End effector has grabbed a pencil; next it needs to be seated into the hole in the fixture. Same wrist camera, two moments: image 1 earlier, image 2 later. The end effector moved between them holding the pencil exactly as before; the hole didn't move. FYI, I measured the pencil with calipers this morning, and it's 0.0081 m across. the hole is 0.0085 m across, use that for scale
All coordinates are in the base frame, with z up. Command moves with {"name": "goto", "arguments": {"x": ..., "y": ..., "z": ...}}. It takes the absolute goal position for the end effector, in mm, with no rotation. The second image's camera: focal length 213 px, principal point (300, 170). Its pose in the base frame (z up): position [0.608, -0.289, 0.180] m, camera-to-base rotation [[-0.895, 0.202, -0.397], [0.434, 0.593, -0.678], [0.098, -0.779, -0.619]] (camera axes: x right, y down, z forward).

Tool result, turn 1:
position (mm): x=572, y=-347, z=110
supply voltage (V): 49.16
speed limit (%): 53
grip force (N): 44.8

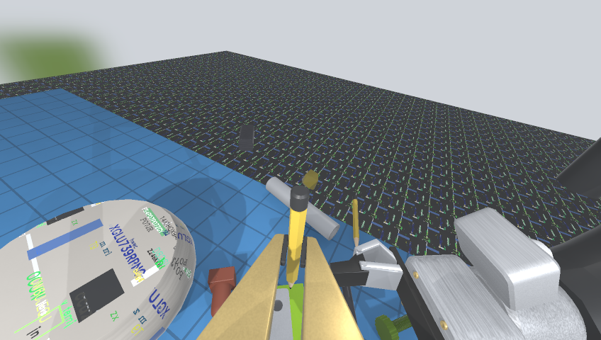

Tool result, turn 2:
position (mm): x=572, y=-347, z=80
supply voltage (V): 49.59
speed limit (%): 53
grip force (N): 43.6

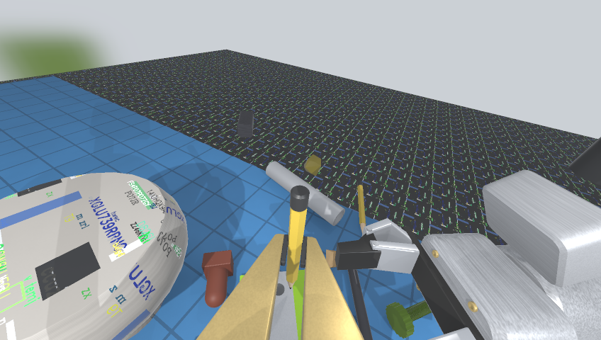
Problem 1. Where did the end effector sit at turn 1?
x=572, y=-347, z=110
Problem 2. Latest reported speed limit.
53%
